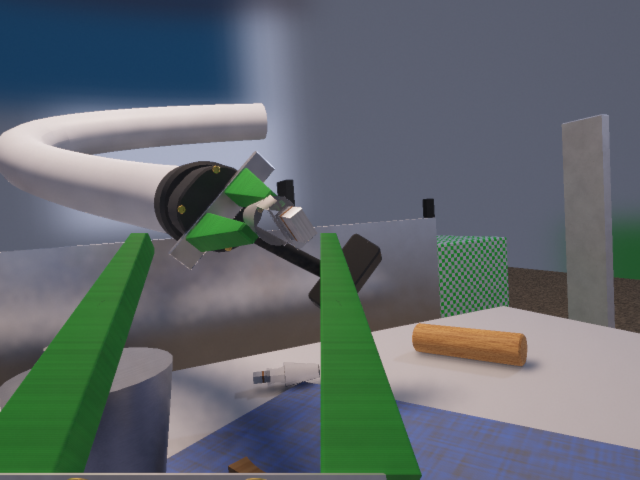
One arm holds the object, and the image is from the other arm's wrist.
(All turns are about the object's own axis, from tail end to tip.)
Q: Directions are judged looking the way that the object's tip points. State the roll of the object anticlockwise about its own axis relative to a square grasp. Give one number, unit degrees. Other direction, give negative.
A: 13.3
